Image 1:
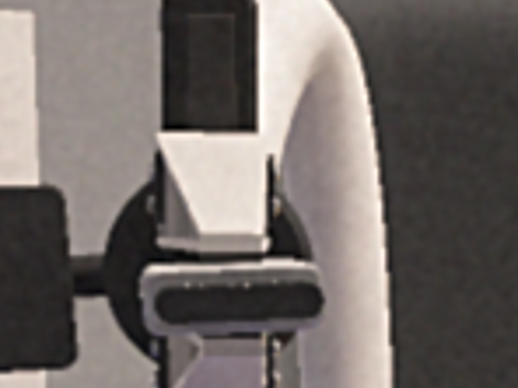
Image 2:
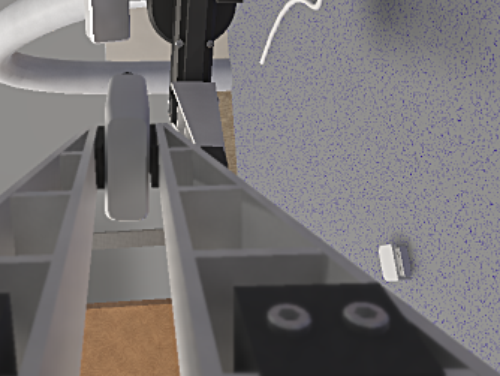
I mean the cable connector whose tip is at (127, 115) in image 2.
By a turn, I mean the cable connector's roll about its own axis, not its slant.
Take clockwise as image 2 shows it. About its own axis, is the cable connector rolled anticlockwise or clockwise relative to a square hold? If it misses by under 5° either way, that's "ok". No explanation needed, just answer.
ok

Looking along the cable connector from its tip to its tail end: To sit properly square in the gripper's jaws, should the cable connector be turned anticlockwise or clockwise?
Clockwise

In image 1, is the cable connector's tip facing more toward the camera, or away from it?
Toward
